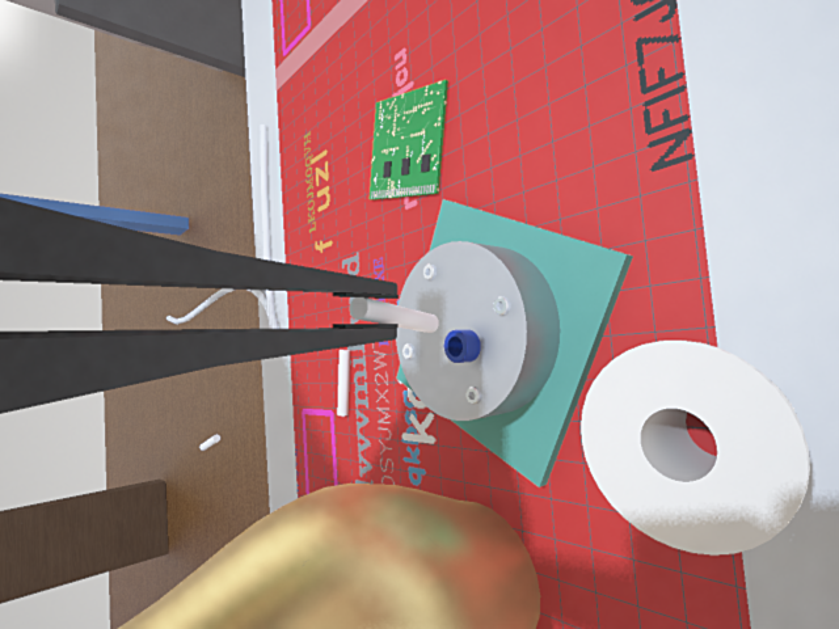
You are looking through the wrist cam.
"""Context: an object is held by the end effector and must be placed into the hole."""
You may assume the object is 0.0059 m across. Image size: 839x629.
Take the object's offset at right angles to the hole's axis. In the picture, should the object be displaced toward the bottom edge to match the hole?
Yes

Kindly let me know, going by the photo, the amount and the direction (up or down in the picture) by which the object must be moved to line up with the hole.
Down, 8 mm

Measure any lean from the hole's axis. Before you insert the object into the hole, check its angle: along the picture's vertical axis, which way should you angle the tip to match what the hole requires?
Up

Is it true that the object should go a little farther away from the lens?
Yes

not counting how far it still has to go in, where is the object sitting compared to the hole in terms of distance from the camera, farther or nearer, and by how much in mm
nearer, 7 mm

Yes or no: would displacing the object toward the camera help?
No

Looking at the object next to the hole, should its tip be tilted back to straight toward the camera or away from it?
Its tip should be tilted back toward the camera.
